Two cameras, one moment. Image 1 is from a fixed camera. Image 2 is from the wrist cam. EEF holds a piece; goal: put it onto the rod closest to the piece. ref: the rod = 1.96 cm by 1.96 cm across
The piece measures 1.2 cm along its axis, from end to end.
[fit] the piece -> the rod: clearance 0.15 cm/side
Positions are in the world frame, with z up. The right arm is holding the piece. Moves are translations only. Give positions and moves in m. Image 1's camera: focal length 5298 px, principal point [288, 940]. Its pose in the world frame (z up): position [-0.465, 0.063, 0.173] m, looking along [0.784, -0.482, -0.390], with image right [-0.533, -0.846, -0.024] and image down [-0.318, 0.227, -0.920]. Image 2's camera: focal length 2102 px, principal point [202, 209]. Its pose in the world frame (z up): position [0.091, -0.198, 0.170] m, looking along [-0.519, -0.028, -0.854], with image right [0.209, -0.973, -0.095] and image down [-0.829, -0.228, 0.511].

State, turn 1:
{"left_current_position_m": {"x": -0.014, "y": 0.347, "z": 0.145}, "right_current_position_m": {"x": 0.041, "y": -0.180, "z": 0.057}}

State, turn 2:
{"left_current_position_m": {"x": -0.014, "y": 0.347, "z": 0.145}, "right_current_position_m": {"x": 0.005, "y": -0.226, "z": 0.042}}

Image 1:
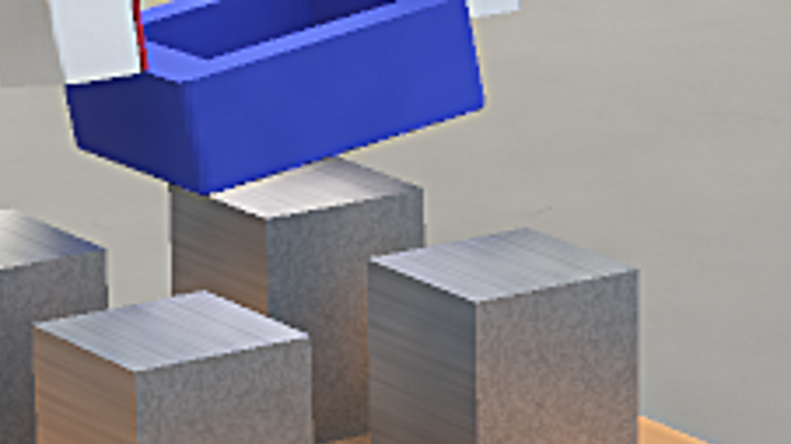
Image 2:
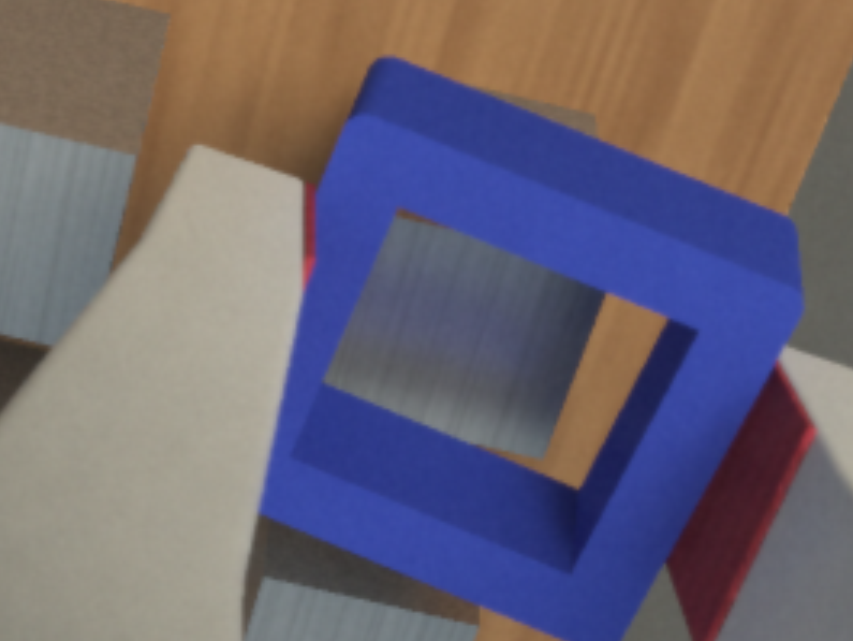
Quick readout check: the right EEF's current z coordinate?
0.042 m
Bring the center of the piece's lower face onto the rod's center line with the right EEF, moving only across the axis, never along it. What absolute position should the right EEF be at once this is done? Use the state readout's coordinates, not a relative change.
{"x": -0.001, "y": -0.224, "z": 0.042}
